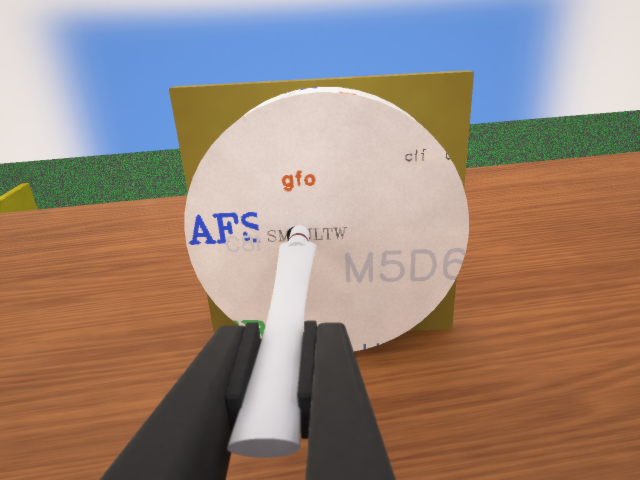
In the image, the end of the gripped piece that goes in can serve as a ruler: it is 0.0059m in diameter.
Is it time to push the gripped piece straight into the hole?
Not yet. Move the gripped piece 0.9 mm to the left and 1.2 mm away from the viewer. Then slide it straight in.
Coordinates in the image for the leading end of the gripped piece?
[300, 233]
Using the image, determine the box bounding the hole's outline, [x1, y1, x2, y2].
[286, 226, 307, 244]
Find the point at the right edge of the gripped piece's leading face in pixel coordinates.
[309, 235]
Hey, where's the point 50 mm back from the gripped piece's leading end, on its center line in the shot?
[283, 330]
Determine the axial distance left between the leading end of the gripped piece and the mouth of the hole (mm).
0.9 mm
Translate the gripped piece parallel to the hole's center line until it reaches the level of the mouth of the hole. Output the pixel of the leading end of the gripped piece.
[300, 232]
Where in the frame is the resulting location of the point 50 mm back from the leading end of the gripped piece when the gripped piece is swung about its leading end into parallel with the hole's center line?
[283, 330]
